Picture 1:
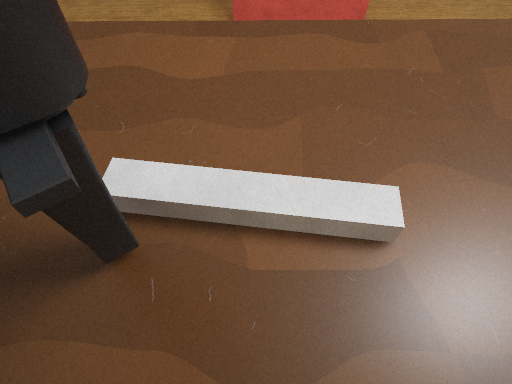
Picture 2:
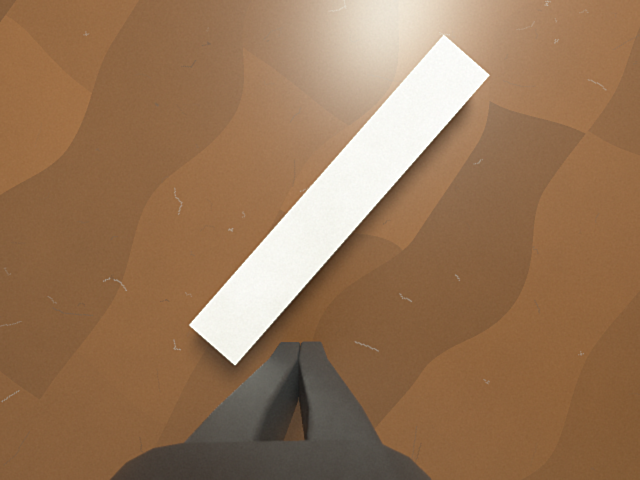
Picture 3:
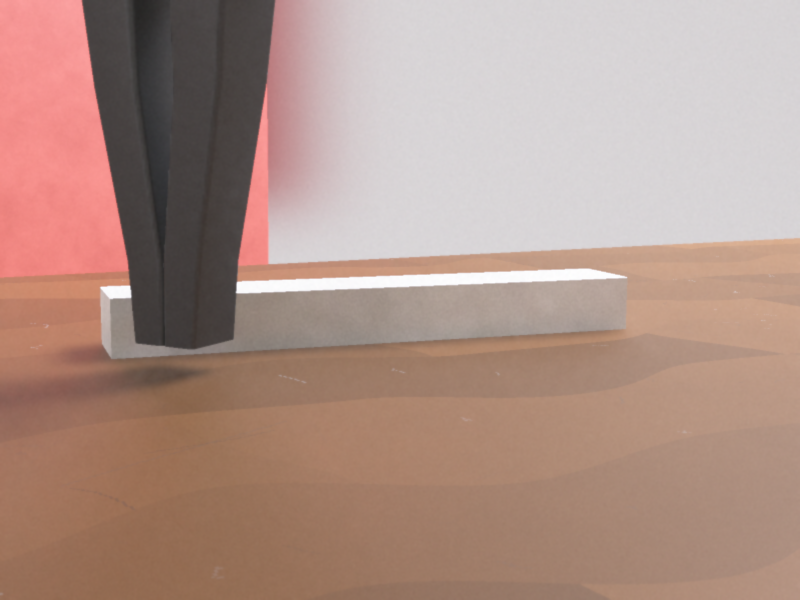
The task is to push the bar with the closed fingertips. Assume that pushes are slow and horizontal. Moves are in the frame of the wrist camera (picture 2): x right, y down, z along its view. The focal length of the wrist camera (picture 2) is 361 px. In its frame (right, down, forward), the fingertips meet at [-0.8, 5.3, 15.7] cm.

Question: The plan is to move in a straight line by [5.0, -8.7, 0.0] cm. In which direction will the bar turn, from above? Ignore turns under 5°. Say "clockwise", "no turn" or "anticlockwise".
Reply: no turn

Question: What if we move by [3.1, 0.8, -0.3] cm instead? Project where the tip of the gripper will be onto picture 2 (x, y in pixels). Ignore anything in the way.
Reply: [372, 383]

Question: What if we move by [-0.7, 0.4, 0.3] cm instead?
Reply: [286, 368]

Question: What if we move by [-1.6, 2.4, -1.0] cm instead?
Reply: [260, 429]

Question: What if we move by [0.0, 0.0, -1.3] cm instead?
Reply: [299, 373]
